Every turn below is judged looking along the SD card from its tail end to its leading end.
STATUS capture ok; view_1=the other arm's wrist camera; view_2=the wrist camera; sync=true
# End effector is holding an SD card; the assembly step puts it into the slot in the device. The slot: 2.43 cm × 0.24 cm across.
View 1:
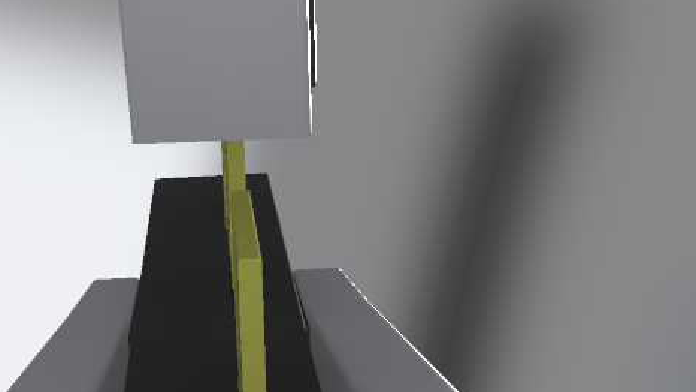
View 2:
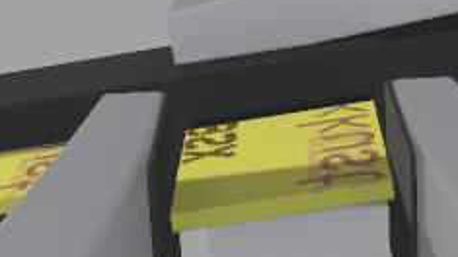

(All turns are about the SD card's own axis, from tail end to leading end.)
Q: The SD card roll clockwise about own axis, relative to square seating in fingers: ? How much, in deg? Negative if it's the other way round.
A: -7

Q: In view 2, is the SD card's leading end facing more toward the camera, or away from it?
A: away
